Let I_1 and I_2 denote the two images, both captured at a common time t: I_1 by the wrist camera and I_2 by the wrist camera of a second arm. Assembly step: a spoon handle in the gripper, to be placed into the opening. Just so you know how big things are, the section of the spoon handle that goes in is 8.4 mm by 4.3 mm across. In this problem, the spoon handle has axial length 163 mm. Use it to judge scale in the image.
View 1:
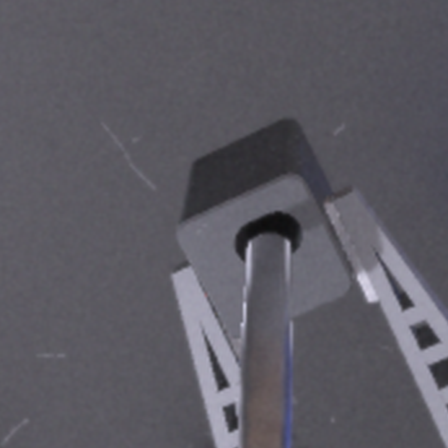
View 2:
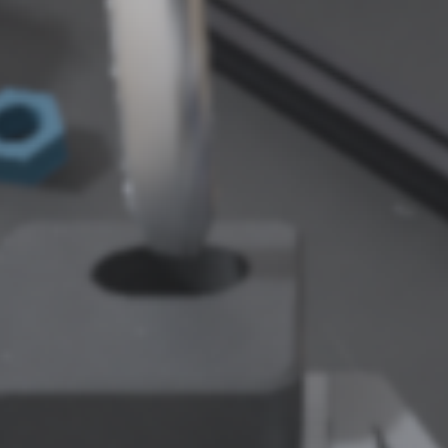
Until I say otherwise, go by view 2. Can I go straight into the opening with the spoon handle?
No. Turn the spoon handle 25° anticlockwise, as seen from its rear end. Then push it straight in.

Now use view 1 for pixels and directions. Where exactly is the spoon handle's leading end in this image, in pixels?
[269, 239]

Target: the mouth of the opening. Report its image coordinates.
[268, 239]

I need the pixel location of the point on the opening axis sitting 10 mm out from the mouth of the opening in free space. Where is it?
[268, 258]

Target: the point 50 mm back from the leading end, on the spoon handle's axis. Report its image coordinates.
[266, 362]

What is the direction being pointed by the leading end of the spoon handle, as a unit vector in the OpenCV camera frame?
[0.02, -0.37, 0.93]

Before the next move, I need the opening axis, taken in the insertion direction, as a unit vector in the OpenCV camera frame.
[0.01, -0.34, 0.94]

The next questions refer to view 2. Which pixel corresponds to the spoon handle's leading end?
[175, 247]

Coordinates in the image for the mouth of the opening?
[170, 269]

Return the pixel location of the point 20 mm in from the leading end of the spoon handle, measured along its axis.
[158, 32]

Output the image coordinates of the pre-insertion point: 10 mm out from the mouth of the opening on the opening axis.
[165, 166]

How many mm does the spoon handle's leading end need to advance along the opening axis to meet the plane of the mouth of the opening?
1.9 mm

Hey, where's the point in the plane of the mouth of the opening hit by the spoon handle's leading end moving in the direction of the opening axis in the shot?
[176, 266]

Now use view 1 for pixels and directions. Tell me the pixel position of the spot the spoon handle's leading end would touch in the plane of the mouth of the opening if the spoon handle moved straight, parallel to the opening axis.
[269, 236]
